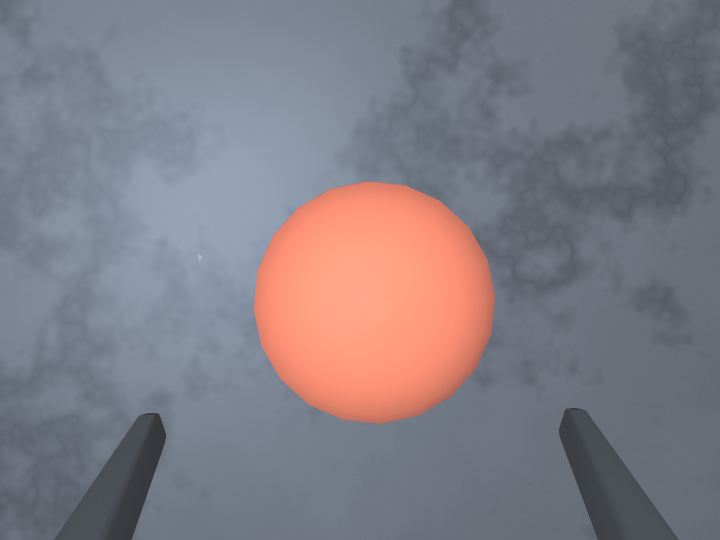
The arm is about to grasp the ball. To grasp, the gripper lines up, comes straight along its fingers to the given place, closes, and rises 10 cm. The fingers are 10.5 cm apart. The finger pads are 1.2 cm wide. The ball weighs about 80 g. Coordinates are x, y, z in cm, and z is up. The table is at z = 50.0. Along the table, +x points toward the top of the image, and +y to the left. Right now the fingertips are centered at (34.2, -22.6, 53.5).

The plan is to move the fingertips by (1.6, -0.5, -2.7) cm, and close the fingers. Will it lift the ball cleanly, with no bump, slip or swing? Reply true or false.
false

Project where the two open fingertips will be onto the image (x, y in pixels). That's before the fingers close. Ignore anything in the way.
(211, 348) and (546, 344)

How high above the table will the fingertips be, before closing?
0.9 cm

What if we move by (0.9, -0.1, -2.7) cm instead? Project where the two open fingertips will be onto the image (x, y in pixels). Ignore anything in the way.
(199, 371) and (533, 367)

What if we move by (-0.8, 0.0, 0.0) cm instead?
(162, 455) and (561, 450)
